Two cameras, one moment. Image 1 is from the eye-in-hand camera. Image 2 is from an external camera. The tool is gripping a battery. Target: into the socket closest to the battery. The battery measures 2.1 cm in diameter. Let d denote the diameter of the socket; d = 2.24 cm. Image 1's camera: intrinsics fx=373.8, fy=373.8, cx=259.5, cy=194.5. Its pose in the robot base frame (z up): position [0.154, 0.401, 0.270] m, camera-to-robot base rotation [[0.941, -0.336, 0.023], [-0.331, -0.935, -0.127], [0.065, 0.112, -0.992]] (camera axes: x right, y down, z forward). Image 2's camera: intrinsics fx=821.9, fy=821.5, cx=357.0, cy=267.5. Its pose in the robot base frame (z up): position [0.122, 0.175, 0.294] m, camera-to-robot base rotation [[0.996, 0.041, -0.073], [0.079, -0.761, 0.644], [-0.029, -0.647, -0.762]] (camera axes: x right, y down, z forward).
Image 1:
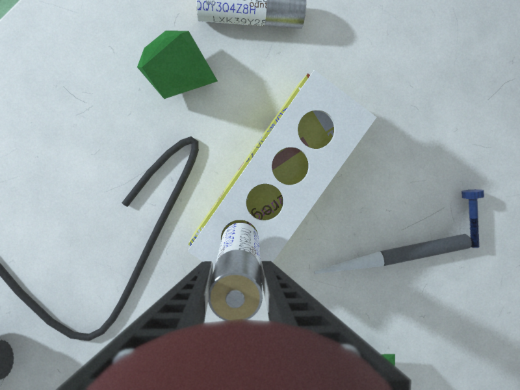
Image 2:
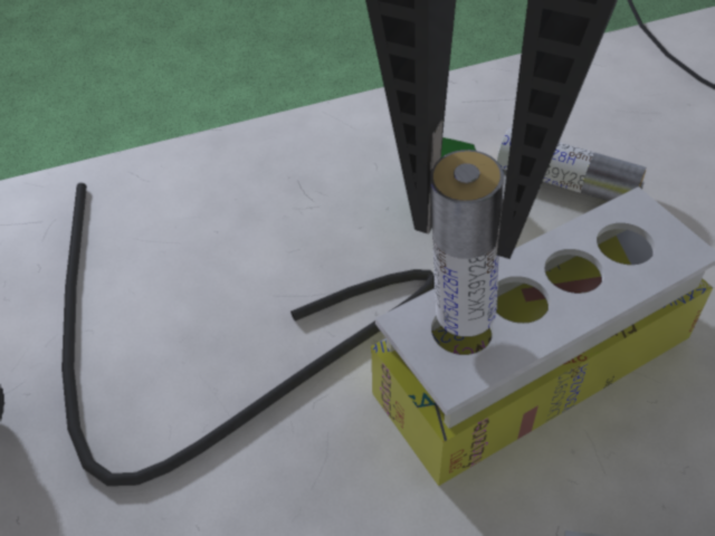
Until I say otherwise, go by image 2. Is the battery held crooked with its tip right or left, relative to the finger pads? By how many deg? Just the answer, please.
2° right
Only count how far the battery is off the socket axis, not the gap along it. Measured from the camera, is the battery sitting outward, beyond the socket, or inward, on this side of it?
Outward
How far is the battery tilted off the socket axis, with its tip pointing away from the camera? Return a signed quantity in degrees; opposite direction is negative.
+4
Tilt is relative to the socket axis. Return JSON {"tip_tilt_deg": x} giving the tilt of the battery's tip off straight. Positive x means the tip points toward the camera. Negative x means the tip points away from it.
{"tip_tilt_deg": -4}
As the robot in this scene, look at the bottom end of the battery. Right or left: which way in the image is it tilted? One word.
right
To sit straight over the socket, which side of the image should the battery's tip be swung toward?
Left
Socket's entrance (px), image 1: (239, 238)
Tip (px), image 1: (240, 240)
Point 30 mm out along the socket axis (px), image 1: (240, 251)
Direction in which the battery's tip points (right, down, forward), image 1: [-0.02, -0.20, 0.98]
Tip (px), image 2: (465, 311)
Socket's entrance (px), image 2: (462, 329)
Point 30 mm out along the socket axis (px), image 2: (468, 276)
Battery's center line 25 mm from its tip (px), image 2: (466, 269)
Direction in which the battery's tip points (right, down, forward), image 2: [0.10, 0.60, 0.80]
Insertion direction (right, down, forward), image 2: [0.03, 0.65, 0.76]
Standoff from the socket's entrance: 9.6 mm
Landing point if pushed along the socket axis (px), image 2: (464, 327)
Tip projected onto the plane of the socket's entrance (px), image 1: (240, 236)
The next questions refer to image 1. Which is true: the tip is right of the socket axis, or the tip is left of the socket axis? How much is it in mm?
0.4 mm right
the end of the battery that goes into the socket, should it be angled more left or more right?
left
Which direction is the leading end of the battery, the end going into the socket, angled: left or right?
right
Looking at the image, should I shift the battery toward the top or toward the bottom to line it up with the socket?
Shift it toward the bottom of the image.
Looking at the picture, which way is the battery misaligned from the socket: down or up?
Up
